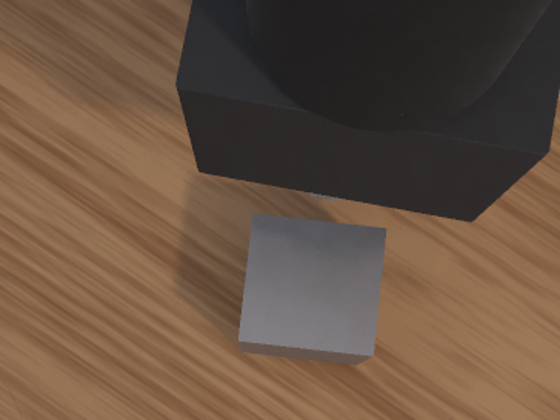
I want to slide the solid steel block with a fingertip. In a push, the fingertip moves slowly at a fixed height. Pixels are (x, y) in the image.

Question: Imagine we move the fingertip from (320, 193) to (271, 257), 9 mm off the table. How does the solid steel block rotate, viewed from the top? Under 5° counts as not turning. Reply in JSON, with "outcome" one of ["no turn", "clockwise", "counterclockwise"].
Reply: {"outcome": "counterclockwise"}

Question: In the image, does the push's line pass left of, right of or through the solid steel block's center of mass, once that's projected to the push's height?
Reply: Left of it

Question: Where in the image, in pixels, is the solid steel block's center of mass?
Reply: (308, 295)

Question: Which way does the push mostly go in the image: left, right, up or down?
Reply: down
